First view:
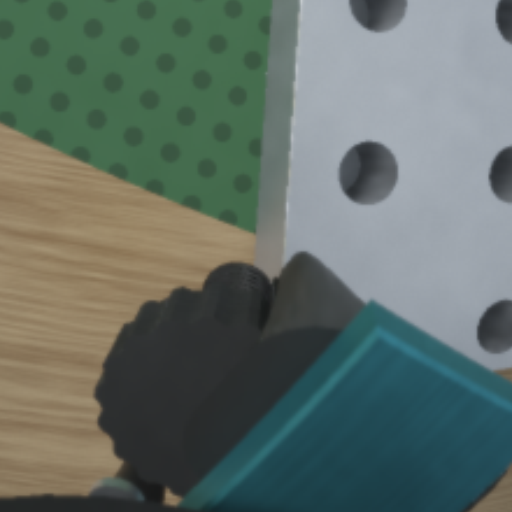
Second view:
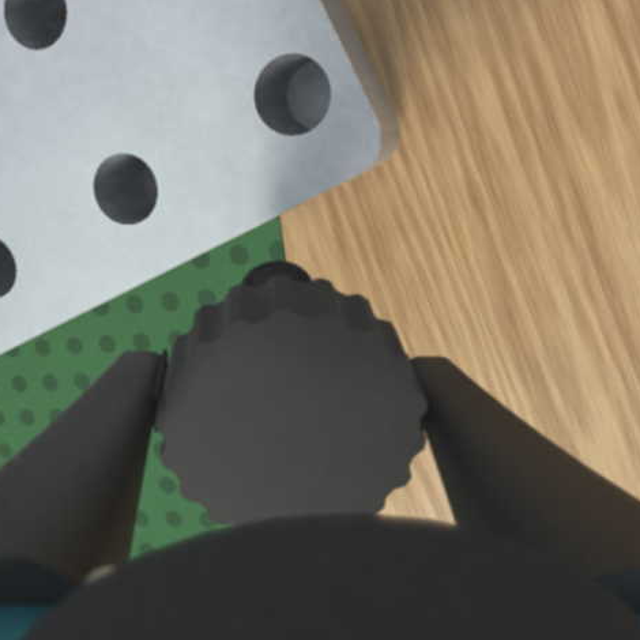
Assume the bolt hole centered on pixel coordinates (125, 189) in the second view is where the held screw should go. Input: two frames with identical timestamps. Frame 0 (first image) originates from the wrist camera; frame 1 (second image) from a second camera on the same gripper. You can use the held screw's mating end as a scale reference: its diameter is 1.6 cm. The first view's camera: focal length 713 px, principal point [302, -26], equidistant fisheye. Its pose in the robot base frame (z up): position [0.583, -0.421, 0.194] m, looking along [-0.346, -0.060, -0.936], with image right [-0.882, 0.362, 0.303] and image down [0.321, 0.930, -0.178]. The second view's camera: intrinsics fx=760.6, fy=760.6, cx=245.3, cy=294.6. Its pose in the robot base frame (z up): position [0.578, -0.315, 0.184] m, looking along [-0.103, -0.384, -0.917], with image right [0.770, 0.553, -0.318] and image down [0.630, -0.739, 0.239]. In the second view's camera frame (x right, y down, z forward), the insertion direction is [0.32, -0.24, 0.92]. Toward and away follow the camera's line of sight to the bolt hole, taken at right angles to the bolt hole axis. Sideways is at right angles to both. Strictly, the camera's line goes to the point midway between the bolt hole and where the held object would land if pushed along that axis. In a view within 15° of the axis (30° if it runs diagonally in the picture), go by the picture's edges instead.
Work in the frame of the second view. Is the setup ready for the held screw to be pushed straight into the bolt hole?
Not yet. Swing the held screw's tail end 16.0° up in the image and 13.1° farther from the camera, pivoting on its tip. Move the held screw 3.4 cm up in the image and 2.8 cm farther from the camera. Then slide it straight in.
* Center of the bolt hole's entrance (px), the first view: [368, 173]
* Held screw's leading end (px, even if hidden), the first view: [238, 292]
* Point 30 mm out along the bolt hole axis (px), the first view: [423, 184]
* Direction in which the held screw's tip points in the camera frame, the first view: [0.00, 0.00, 1.00]
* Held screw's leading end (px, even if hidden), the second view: [277, 295]
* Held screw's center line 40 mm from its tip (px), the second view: [288, 399]
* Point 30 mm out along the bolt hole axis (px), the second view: [52, 206]
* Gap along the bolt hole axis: 1.4 cm
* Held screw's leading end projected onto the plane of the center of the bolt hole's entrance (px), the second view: [295, 279]
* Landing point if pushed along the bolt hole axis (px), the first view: [225, 277]
